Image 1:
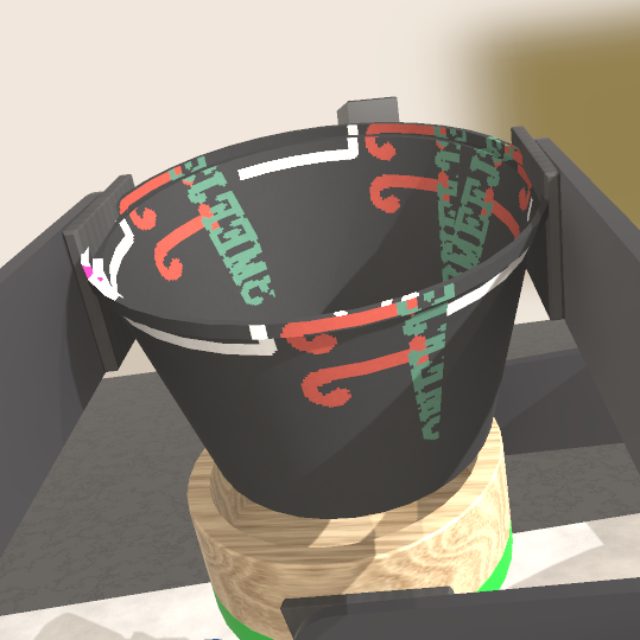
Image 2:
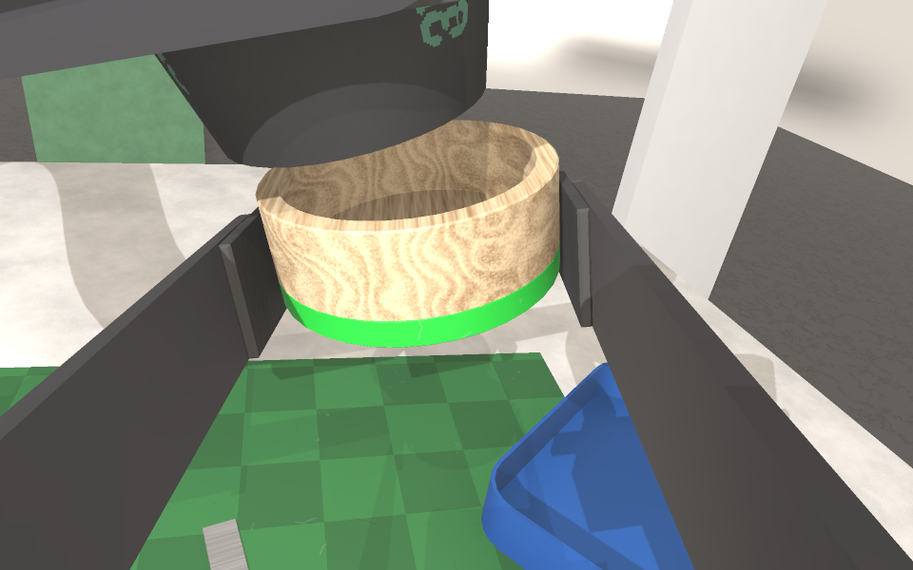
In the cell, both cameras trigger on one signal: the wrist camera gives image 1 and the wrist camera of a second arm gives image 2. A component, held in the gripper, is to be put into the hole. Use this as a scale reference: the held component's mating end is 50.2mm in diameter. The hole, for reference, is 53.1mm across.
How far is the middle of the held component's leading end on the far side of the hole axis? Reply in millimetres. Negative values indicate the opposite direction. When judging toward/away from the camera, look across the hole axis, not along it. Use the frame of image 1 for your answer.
-9.3
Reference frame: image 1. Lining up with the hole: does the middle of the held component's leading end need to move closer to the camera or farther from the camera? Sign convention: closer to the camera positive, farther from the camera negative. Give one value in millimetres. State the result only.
-9.3
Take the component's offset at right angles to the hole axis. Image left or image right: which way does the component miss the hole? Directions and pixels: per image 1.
Image right
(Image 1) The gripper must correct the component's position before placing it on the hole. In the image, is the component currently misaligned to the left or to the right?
To the right
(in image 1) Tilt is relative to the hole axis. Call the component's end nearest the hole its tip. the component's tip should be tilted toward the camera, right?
yes
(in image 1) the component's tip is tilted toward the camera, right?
no
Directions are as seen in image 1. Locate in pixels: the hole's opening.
(344, 451)
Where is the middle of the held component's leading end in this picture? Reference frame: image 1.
(352, 413)
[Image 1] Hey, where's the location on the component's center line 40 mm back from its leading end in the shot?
(318, 211)
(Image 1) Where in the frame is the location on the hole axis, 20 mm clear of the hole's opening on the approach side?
(326, 363)
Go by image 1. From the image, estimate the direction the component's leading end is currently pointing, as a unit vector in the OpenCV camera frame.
[0.11, 0.87, 0.49]
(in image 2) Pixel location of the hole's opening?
(407, 165)
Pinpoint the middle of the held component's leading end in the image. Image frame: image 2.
(354, 108)
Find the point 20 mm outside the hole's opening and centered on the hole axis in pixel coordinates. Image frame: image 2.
(393, 65)
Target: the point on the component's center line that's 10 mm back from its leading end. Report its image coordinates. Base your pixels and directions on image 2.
(339, 55)
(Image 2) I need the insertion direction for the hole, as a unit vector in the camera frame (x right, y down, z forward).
[0.09, 0.86, 0.51]
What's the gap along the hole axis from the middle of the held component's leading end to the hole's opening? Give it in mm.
14.1 mm
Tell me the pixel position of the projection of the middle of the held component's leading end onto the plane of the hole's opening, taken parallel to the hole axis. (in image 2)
(367, 178)
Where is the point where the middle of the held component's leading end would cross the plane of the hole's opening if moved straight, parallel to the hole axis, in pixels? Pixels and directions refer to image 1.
(364, 476)
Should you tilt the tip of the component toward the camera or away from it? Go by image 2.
toward
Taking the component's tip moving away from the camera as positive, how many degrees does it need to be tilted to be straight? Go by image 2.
-2°
